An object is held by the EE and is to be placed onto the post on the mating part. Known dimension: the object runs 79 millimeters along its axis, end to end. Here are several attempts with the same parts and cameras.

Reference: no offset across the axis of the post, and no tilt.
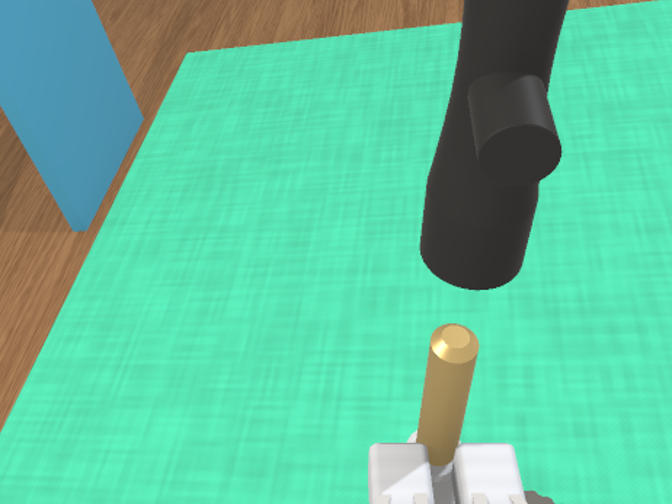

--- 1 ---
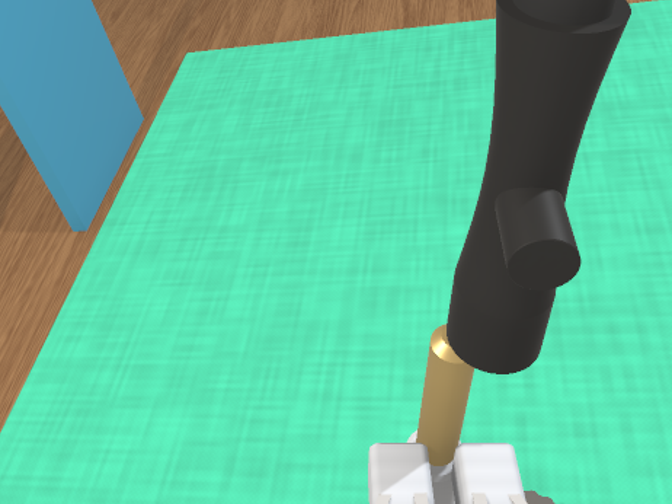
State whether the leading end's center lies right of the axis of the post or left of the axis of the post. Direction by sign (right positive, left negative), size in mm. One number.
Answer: 4.0
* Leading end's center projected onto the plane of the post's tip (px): (491, 345)

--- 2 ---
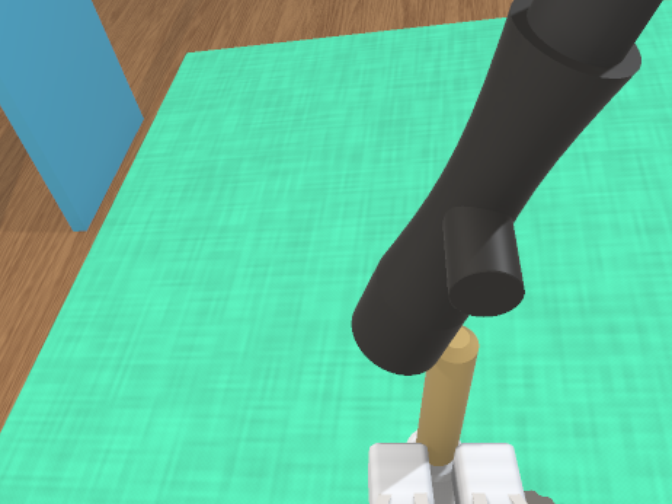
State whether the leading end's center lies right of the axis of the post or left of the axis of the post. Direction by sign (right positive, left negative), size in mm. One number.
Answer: -6.6
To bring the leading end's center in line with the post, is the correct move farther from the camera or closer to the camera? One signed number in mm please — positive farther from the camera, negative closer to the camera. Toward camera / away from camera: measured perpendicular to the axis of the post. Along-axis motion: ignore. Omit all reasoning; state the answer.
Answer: 3.5
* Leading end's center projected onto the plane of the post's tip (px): (394, 351)

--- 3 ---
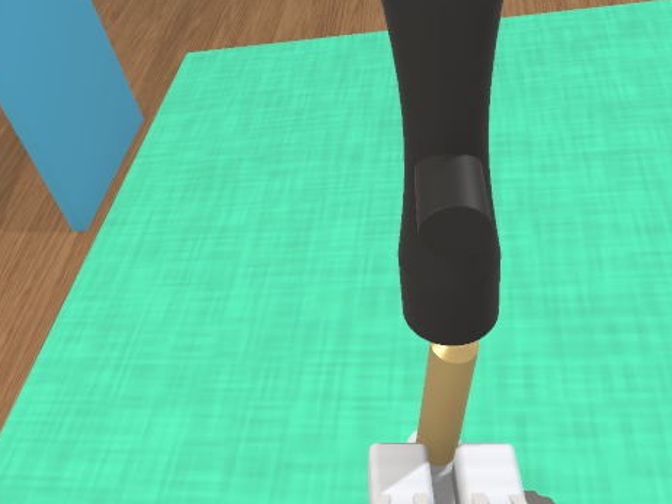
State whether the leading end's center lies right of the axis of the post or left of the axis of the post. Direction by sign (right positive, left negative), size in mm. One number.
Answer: -1.1
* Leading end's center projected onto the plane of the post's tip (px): (445, 336)

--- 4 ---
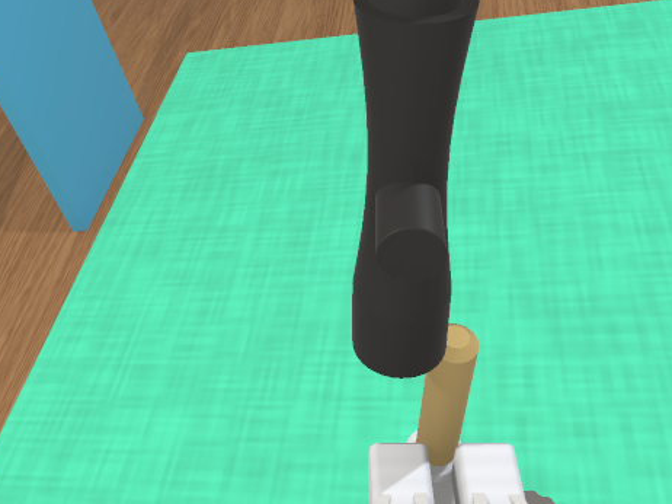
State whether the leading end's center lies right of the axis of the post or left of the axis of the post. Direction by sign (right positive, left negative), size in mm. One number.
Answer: -6.2
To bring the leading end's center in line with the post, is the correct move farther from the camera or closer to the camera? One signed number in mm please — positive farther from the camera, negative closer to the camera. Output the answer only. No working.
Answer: 2.8
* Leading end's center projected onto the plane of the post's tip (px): (398, 347)

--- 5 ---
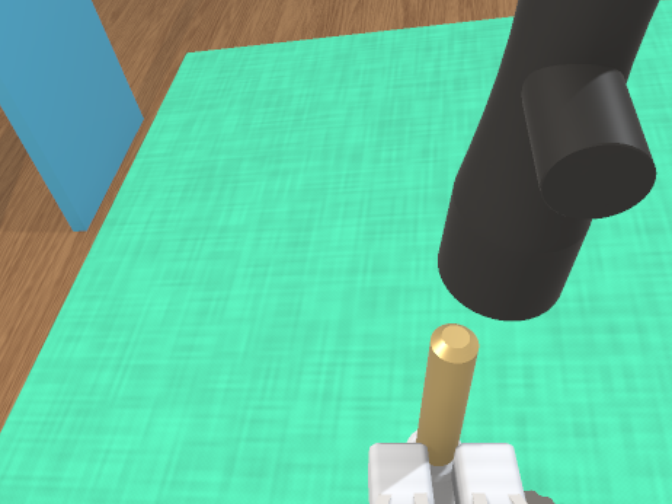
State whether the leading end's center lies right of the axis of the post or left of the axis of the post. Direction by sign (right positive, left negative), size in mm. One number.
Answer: 2.8
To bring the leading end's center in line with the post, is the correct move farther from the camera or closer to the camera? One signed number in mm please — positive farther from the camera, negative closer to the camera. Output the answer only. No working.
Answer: 10.2
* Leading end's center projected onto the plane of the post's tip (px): (466, 421)

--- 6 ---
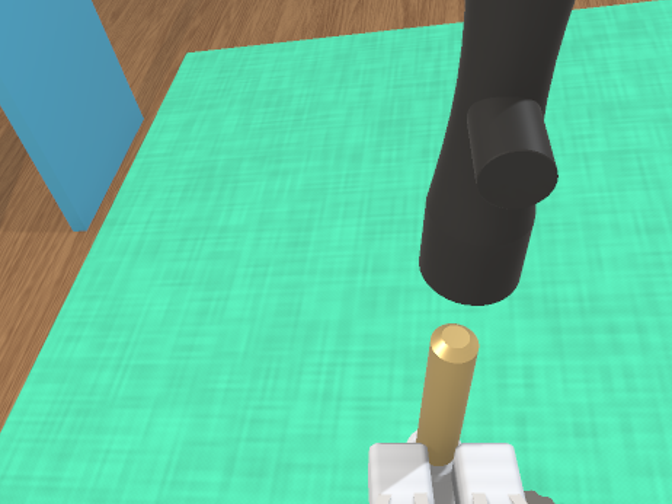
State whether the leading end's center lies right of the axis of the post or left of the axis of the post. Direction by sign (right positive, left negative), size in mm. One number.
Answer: 0.1
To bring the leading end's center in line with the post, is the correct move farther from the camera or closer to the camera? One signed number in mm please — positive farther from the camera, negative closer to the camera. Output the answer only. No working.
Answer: 0.0
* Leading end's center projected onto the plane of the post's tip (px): (456, 337)
